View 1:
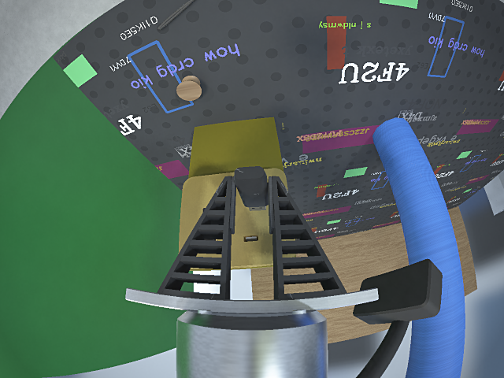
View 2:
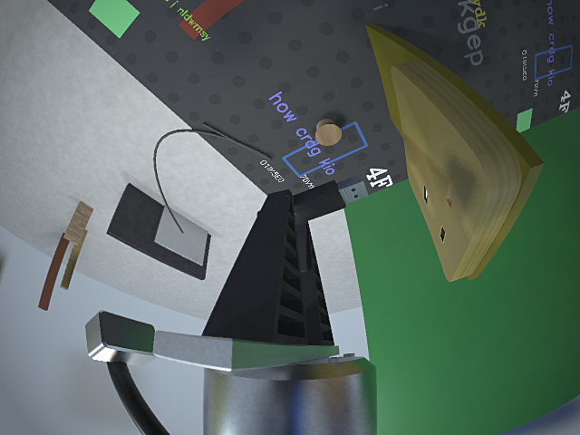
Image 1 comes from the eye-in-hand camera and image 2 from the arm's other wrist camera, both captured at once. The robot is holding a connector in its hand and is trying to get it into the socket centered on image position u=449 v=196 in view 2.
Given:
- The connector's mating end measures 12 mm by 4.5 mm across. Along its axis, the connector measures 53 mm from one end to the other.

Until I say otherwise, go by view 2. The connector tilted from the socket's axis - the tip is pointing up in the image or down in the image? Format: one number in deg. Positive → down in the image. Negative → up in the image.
-3
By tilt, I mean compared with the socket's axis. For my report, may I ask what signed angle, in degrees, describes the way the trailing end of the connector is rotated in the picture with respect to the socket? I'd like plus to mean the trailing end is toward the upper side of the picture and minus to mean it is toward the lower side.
-3°
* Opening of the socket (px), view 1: [250, 238]
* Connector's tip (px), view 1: [257, 207]
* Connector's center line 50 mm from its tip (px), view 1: [249, 174]
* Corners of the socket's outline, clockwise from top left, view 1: [243, 236], [257, 234], [258, 240], [243, 241]
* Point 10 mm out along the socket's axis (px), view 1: [249, 235]
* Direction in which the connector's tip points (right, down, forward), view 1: [0.11, 0.42, 0.90]
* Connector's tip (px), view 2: [365, 185]
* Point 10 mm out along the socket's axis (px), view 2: [430, 202]
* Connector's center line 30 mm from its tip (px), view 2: [305, 206]
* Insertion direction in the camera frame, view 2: [0.90, -0.28, -0.32]
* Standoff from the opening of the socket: 37.3 mm
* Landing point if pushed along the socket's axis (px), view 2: [439, 162]
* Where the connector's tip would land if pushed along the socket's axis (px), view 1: [260, 223]
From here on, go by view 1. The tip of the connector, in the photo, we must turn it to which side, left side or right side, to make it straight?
left
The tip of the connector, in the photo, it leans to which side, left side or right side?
right
